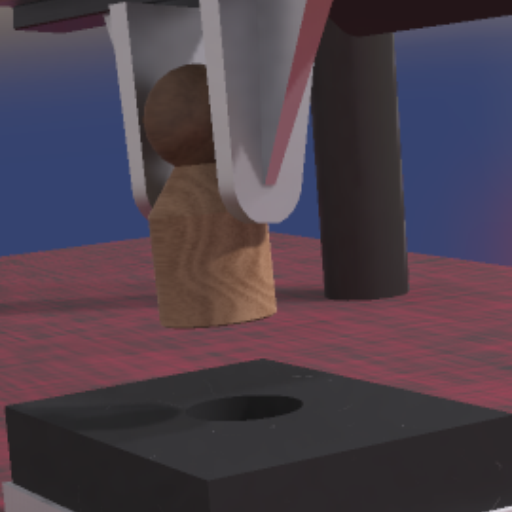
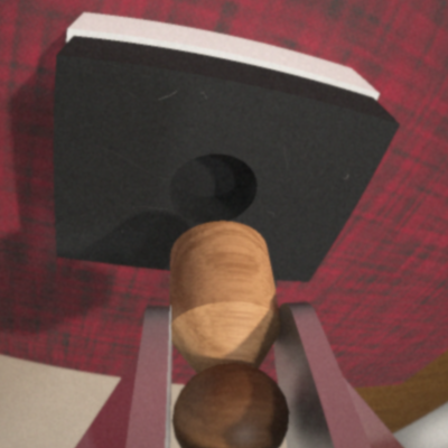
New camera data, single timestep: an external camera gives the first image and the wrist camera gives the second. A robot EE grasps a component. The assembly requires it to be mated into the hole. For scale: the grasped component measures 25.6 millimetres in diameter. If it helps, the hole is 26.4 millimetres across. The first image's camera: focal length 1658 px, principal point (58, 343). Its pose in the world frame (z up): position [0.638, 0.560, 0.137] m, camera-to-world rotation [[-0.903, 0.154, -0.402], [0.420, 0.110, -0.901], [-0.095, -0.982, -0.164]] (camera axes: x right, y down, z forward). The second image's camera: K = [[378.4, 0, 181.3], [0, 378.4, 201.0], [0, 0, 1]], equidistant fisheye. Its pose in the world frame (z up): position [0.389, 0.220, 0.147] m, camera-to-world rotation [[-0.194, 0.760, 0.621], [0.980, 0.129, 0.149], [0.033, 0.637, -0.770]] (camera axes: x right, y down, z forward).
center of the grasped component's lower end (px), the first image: (218, 319)
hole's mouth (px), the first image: (244, 407)
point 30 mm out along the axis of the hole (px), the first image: (233, 274)
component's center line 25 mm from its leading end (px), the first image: (206, 205)
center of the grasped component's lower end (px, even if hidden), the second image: (219, 255)
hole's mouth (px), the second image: (213, 191)
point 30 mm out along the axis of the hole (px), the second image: (225, 268)
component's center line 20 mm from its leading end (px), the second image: (224, 319)
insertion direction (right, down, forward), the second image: [-0.03, -0.64, 0.77]
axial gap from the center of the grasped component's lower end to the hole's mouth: 20.9 mm
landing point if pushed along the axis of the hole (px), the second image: (211, 204)
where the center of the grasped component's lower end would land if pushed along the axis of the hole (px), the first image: (225, 412)

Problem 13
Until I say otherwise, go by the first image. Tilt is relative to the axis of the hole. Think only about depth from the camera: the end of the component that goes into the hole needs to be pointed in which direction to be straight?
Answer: Away from the camera

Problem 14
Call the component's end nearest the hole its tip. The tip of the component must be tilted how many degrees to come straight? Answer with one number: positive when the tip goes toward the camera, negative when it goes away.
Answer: -1.6°

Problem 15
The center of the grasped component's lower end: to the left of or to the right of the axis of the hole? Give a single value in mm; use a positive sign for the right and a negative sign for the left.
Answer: -4.1

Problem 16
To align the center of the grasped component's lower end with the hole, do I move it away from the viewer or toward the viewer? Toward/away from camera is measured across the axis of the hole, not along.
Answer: away

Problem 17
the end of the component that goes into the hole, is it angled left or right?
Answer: right
